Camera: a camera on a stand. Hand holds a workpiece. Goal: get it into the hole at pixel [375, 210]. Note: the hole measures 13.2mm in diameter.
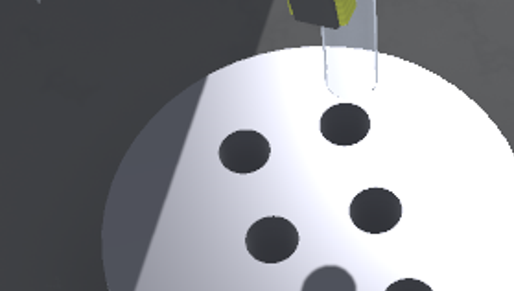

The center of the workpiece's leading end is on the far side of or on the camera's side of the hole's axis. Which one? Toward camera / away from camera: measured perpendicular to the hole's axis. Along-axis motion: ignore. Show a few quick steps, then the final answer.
Tip at x=351, y=80, hole at x=375, y=210
Gap along the axis ≈ 38.6 mm
Pushed straight in, it lands at x=355, y=168
Its miss has a component of 42.8 px away from the camera
Scale that way ≈ 3.48 px/mm
Offset = 42.8 / 3.48 = 12.3 mm
Answer: far side
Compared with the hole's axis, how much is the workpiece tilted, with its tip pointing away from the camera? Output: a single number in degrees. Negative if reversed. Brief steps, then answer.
Tip at x=351, y=80
20 mm back along its center line: x=349, y=27
If it were straight, that would be at x=348, y=30
The difference has a component of 2.9 px away from the camera
At about 3.57 px/mm, that's 2.9 / 3.57 = 0.8 mm
Its top leans asin(0.8 / 20) = 2° that way, so its tip points towards the camera
Answer: -2
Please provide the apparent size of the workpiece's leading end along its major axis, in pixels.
48 px
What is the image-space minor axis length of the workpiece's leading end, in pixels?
38 px
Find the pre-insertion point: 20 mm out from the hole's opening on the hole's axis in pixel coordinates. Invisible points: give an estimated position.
x=374, y=167
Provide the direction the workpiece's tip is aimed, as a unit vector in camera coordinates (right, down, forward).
[0.02, 0.67, 0.74]
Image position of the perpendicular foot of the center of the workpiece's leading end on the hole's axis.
x=372, y=124
